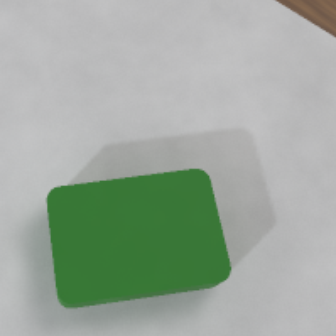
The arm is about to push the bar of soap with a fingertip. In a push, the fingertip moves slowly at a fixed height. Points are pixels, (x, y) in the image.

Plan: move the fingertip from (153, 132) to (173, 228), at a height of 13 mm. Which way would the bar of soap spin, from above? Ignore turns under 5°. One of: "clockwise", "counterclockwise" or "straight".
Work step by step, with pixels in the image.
In the image, it goes mostly down.
The center of mass is at (134, 237).
The push's line passes right of the center of mass.
Pushing down, right of the center of mass, turns it clockwise.
Answer: clockwise
